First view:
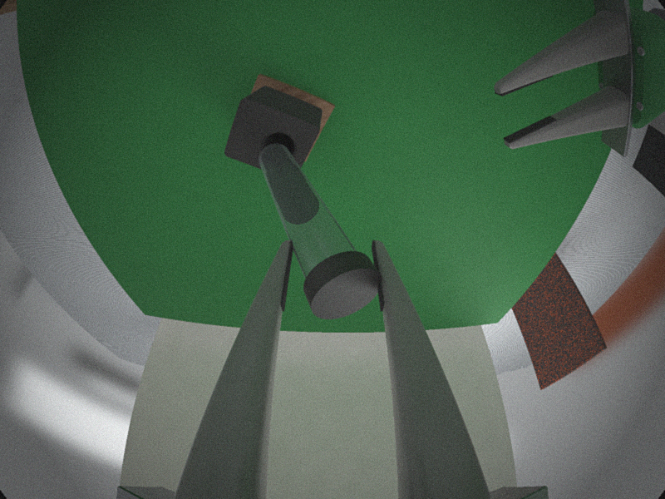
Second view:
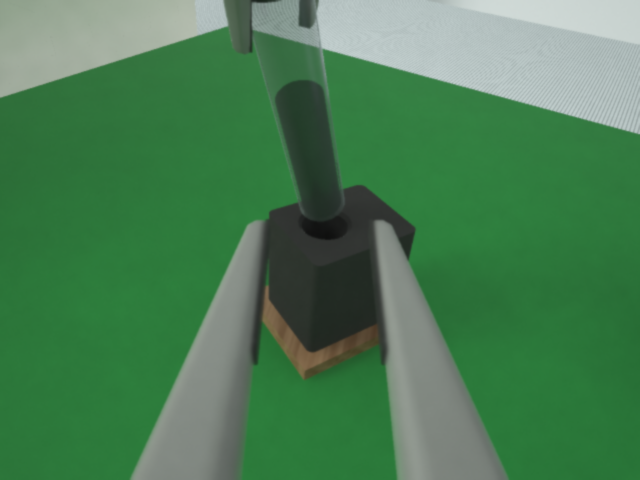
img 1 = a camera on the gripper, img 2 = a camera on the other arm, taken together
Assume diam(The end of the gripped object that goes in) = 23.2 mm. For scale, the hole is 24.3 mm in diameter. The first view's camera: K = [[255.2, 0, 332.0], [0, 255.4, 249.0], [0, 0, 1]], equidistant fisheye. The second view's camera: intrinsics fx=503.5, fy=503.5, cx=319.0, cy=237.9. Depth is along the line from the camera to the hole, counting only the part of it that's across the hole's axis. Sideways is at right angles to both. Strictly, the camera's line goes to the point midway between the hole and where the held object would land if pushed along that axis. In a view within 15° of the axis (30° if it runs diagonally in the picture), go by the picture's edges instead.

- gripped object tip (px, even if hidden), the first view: (274, 157)
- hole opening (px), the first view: (278, 148)
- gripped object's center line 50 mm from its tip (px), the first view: (290, 189)
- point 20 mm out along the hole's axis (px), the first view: (273, 159)
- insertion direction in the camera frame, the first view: [0.00, -0.70, 0.71]
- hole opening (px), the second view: (325, 222)
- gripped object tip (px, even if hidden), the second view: (322, 203)
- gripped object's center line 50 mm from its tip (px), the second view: (307, 134)
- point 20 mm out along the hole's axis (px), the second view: (328, 190)
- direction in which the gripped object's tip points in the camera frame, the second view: [0.13, 0.54, 0.83]
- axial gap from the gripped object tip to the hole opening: 9.5 mm
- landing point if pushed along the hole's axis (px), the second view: (321, 218)
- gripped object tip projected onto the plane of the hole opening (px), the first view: (276, 152)
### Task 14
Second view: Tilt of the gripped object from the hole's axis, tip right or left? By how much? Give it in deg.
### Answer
right, 10°
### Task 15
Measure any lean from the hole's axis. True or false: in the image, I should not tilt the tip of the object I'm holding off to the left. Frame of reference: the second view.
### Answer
False
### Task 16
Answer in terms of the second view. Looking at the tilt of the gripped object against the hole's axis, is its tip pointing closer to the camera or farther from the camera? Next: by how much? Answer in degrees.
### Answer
farther, 20°
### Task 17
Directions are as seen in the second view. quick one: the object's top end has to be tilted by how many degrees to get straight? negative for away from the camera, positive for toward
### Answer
-20°
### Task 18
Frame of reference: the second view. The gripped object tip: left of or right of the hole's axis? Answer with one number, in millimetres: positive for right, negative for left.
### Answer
-2.4
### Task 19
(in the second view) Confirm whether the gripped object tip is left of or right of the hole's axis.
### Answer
left
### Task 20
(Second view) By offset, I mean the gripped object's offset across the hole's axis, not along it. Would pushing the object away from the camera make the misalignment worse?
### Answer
Yes
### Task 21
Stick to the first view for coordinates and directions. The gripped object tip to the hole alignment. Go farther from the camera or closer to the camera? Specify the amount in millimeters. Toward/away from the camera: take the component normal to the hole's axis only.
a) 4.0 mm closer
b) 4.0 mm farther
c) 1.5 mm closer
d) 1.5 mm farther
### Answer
a
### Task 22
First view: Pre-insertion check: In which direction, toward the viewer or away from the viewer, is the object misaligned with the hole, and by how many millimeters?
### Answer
Away from the viewer, 4.0 mm
